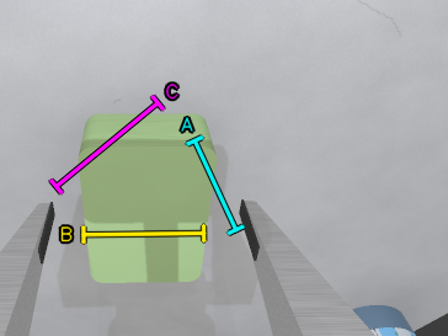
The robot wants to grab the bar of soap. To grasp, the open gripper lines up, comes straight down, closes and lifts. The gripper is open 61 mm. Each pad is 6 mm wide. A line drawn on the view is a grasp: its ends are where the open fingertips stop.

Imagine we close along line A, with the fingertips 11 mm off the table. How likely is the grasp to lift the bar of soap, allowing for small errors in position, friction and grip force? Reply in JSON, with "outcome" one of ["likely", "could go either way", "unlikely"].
{"outcome": "unlikely"}
